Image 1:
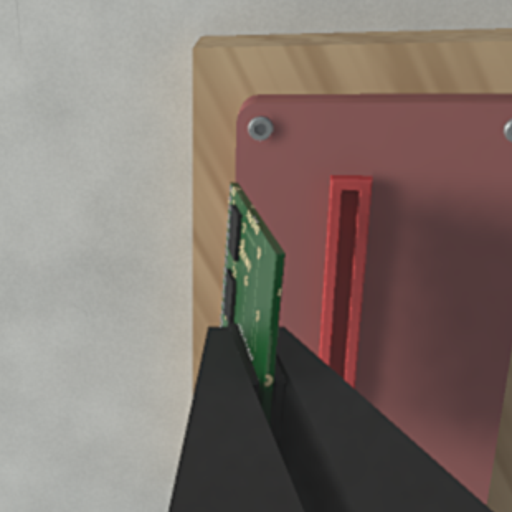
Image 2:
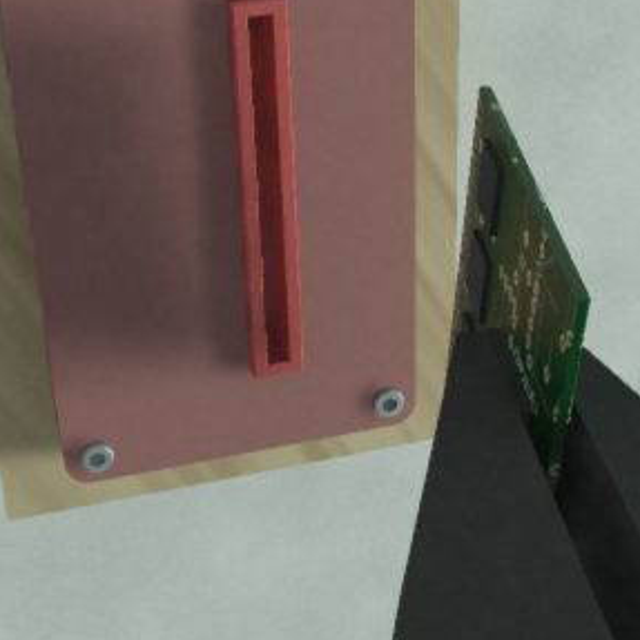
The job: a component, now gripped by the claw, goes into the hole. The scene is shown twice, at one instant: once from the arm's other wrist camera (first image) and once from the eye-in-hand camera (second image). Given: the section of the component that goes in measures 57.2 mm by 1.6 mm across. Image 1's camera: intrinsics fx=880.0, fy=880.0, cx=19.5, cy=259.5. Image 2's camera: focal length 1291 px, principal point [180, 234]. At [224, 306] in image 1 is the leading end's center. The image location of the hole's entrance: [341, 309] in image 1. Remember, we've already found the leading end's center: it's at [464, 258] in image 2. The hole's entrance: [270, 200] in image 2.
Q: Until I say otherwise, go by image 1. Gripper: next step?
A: Tilt the component's rear end 12.5 degrees left and 7.1 degrees farther from the camera, pivoting on its leading end. Roll it 3.1 degrees counterclockwise, as seen from its rear end. Move the component 25.7 mm right and 6.0 mm farther from the camera. Then guide it straight in.
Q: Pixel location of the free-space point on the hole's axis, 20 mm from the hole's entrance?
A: [343, 351]
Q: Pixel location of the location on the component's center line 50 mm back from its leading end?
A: [262, 408]
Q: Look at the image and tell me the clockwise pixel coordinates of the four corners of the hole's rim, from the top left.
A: [341, 190], [359, 190], [341, 417], [325, 415]
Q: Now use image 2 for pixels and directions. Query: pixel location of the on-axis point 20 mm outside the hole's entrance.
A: [307, 252]
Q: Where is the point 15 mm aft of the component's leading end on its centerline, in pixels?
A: [483, 315]
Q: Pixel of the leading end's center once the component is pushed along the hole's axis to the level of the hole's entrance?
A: [423, 216]
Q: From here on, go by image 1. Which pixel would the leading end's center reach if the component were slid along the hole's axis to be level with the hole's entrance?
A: [231, 276]
